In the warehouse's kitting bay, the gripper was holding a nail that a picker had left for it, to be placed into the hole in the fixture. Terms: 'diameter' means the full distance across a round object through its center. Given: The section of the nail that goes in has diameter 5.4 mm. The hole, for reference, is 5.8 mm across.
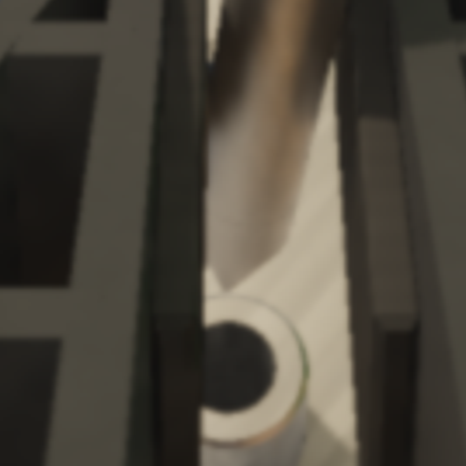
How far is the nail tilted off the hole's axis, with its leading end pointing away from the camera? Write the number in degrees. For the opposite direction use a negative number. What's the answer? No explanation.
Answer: 0
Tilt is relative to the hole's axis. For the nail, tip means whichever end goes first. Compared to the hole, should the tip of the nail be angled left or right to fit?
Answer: Right.
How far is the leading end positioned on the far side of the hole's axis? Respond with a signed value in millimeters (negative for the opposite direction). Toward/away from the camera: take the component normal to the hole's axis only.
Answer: 0.2
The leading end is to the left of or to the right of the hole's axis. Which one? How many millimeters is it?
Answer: 0.0 mm
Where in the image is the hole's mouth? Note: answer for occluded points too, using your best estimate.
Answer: (228, 367)
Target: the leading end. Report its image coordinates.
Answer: (227, 285)
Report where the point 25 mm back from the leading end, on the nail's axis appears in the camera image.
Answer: (273, 50)
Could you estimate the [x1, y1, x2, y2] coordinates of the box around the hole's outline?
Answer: [178, 320, 277, 415]
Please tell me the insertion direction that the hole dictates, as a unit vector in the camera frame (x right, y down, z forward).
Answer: [0.00, 0.62, 0.79]
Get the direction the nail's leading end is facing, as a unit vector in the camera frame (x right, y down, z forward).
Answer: [-0.09, 0.61, 0.79]
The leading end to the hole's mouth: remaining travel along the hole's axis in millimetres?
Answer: 10.7 mm
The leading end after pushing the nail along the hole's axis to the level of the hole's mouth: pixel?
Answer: (227, 364)
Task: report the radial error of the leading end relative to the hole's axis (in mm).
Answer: 0.2 mm
